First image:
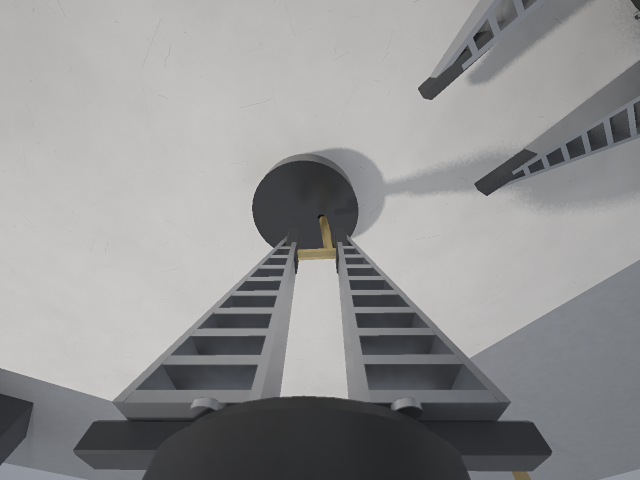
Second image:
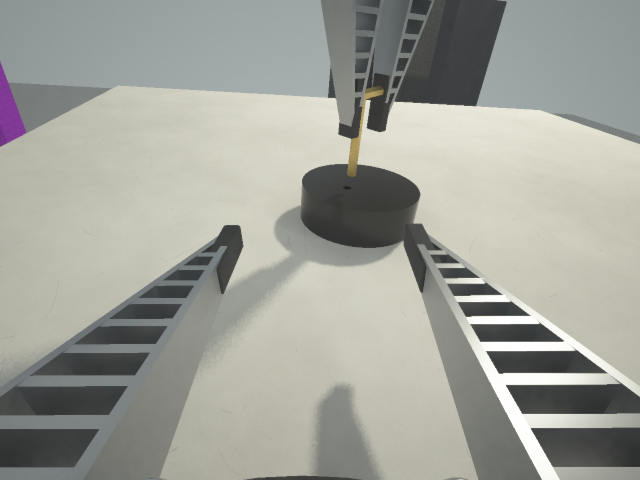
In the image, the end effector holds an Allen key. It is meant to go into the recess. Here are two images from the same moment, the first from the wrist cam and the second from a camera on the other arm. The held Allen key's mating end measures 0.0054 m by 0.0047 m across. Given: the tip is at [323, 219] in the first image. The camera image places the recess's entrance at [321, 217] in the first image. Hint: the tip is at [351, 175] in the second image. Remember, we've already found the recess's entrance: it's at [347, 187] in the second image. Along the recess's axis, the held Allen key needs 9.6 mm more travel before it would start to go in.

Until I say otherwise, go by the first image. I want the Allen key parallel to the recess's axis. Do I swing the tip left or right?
right

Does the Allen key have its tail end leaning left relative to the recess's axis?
no

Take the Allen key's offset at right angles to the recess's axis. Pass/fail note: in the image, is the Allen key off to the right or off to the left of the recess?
Off to the right

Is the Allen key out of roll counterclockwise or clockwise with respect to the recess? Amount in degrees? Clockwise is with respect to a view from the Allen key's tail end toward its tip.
Unclear from this view: probably between 25° clockwise and 9° counterclockwise. I'd look again from closer, or from another side.

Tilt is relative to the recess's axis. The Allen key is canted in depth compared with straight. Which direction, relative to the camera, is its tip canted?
Away from the camera

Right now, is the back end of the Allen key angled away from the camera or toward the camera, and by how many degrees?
Toward the camera, 3 degrees

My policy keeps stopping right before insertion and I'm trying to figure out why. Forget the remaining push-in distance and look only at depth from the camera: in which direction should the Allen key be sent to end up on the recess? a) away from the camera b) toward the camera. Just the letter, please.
a

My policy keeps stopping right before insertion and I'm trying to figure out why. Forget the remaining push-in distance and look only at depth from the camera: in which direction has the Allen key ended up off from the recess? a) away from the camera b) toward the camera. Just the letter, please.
b

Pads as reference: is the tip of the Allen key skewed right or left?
left
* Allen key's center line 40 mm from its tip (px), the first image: [329, 247]
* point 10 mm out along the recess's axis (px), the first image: [321, 223]
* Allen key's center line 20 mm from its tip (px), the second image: [355, 143]
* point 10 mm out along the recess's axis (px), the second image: [349, 172]
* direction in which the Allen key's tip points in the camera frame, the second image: [-0.07, 0.79, 0.61]
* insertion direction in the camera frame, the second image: [-0.08, 0.84, 0.53]
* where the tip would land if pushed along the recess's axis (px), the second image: [349, 189]
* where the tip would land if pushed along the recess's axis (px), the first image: [323, 213]
